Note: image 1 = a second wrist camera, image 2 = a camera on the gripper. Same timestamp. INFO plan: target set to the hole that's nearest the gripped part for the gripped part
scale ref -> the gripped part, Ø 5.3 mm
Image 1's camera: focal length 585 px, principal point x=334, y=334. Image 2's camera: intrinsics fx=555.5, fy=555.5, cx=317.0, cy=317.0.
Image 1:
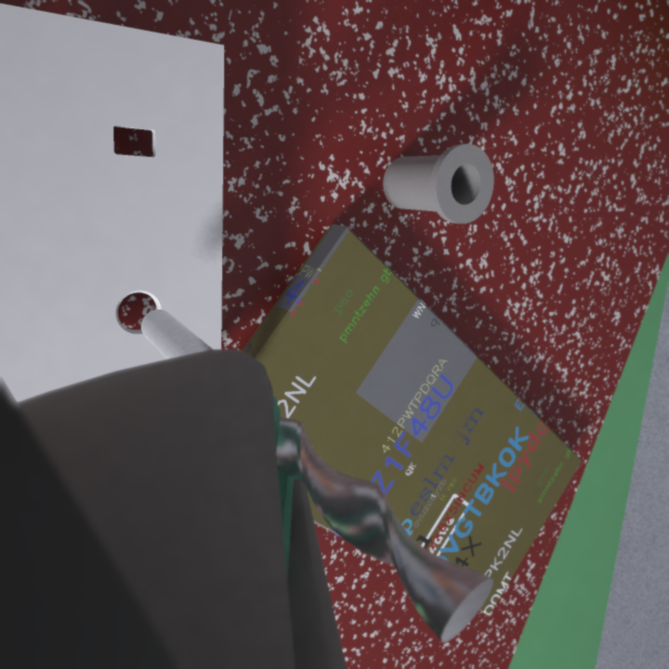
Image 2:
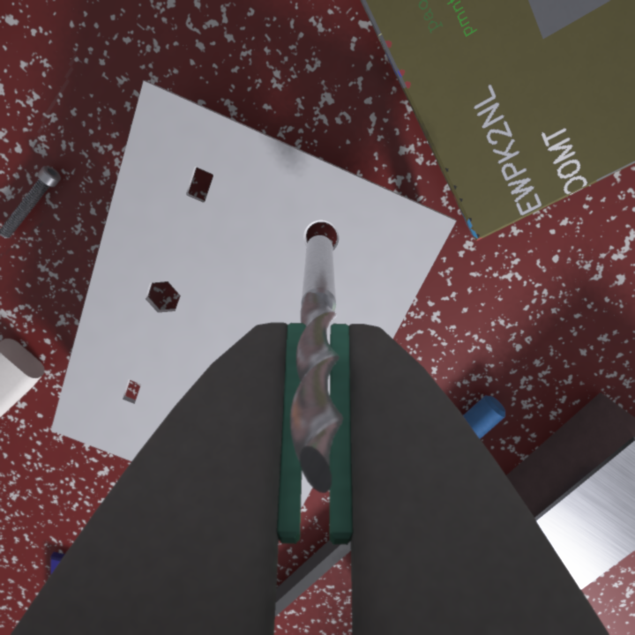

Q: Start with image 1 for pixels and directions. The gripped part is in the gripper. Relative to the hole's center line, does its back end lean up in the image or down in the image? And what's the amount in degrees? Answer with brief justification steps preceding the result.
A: Leading end at x=157, y=324
50 mm back along its center line: x=317, y=472
If it were straight, that would be at x=305, y=443
The difference has a component of 32.8 px down in the image
At about 9.85 px/mm, that's 32.8 / 9.85 = 3.3 mm
Its back end leans asin(3.3 / 50) = 4° that way, so its leading end points up in the image
Answer: 4 deg down
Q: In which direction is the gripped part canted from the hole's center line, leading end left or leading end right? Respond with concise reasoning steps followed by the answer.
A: Leading end at x=157, y=324
50 mm back along its center line: x=317, y=472
If it were straight, that would be at x=305, y=443
The difference has a component of 13.2 px right
At about 9.87 px/mm, that's 13.2 / 9.87 = 1.3 mm
Its back end leans asin(1.3 / 50) = 1° that way, so its leading end points left
Answer: left
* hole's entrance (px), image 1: x=139, y=312
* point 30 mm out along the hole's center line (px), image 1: x=194, y=357
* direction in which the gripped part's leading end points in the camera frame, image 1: [-0.54, -0.29, 0.79]
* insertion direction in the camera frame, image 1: [-0.52, -0.23, 0.82]
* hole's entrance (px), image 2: x=321, y=237
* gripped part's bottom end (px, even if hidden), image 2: x=319, y=247
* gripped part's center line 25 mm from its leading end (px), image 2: x=318, y=290
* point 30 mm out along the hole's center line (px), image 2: x=308, y=284
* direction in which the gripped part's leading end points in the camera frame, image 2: [0.01, -0.39, 0.92]
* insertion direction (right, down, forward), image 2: [0.08, -0.40, 0.91]
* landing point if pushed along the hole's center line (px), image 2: x=322, y=235
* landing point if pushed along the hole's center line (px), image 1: x=142, y=312
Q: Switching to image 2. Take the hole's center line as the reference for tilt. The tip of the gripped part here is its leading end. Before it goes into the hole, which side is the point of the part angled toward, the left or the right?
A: It's angled toward the left.
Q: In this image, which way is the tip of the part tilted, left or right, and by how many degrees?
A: Left, 4 degrees
